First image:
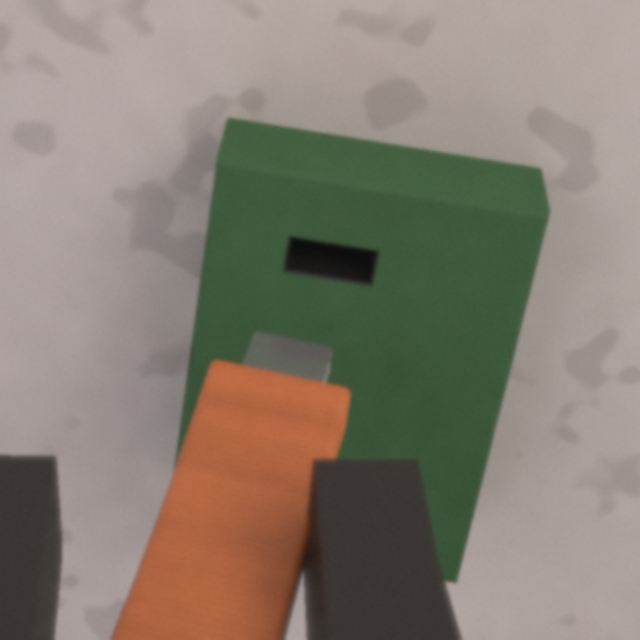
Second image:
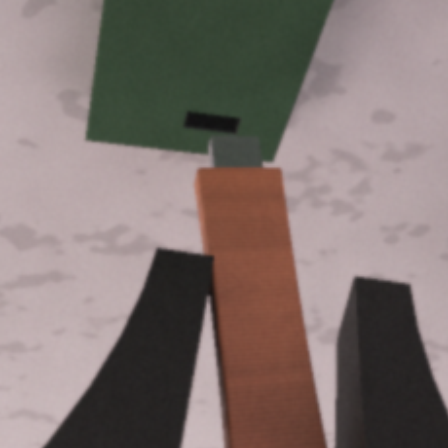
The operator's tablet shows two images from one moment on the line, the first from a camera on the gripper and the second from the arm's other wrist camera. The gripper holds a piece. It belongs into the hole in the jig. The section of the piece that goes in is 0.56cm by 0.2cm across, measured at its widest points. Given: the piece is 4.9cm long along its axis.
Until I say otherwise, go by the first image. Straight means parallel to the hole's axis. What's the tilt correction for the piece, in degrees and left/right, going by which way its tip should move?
6.7° left

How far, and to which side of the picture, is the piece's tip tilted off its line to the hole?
6.7° to the right

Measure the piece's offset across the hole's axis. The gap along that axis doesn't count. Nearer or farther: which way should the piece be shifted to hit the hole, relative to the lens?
Nearer

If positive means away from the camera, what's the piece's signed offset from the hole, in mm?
+3.9 mm
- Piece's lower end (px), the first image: [292, 350]
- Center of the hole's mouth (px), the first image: [330, 261]
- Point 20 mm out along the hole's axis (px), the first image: [316, 440]
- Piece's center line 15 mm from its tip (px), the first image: [246, 494]
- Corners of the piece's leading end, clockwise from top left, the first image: [254, 330], [332, 346], [329, 370], [252, 354]
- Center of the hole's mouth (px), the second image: [212, 122]
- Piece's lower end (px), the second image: [233, 141]
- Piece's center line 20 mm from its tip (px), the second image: [254, 295]
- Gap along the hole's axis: 5.9 mm
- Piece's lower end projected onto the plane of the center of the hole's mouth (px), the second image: [233, 103]
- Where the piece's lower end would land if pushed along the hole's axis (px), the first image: [297, 303]

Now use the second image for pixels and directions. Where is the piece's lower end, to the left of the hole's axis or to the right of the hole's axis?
Right

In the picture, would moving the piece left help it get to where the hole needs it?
Yes

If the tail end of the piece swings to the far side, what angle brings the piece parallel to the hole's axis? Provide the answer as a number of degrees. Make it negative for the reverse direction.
-0.5
